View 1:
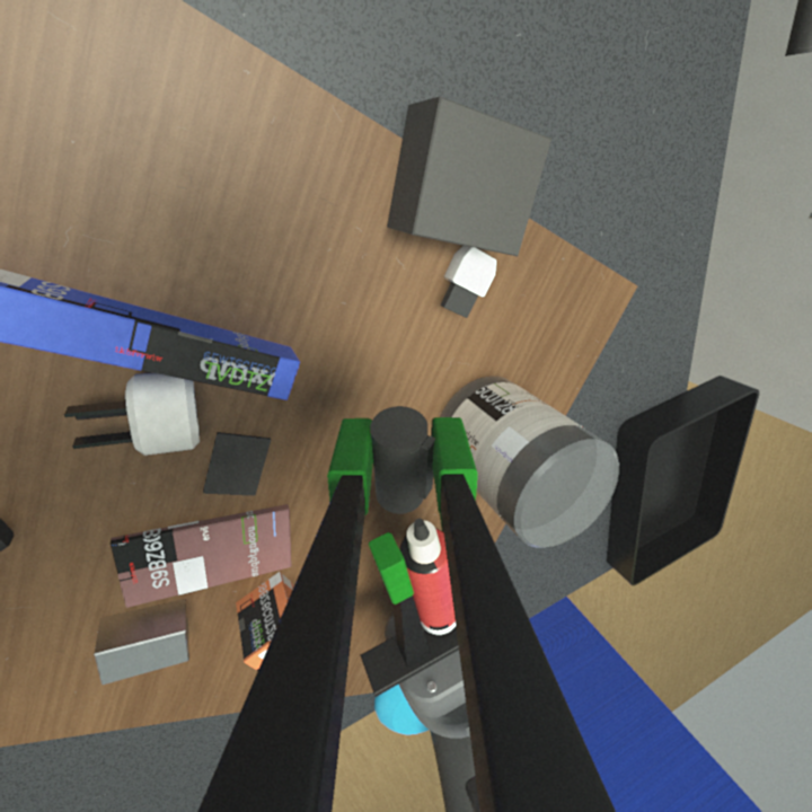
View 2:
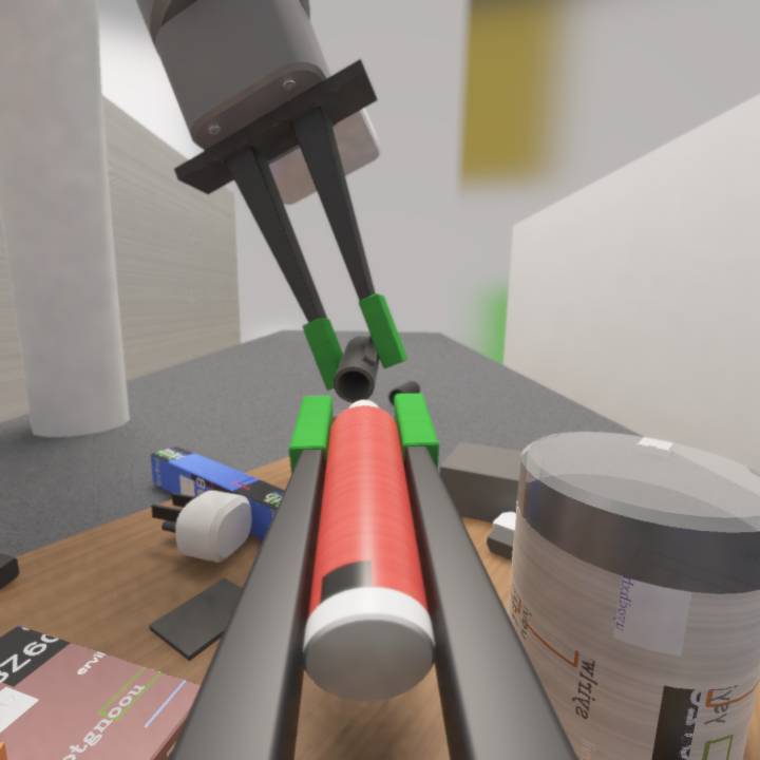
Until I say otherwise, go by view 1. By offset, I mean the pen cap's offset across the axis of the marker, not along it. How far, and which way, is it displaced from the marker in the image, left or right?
4 mm left
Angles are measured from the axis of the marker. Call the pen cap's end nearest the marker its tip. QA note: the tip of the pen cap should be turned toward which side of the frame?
Right
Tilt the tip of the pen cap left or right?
Right
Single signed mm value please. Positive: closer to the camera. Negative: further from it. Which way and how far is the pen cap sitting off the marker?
-1
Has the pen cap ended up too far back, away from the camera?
Yes
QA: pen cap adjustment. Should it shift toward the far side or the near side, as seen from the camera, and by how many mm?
Near side, 1 mm
